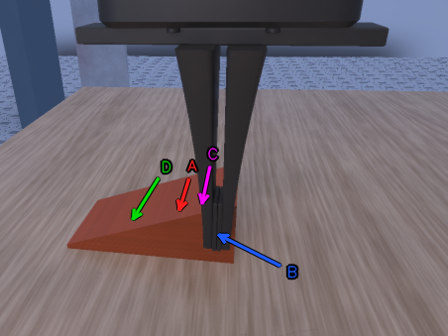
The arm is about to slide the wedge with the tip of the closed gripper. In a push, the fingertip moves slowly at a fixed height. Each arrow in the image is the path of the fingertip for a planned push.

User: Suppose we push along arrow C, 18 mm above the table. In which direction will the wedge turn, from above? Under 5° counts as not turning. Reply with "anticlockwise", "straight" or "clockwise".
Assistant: clockwise

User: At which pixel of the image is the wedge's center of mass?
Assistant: (178, 214)

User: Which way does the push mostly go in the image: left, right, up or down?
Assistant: down

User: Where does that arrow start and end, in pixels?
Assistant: From (209, 167) to (202, 202)
